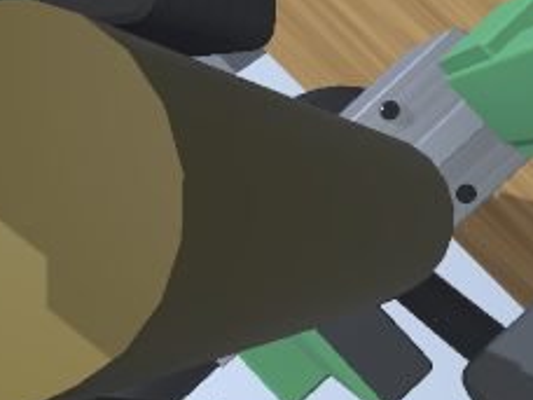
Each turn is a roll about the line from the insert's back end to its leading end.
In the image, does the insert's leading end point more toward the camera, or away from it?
Away
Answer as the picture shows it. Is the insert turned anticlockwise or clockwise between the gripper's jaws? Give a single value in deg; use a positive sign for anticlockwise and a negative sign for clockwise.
25
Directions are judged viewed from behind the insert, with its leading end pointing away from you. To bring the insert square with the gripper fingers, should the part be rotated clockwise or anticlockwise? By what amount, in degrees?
Clockwise, 25 degrees
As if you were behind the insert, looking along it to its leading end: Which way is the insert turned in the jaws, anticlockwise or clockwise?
Anticlockwise
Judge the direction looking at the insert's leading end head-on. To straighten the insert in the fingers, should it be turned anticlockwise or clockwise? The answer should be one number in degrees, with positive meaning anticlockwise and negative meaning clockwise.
25
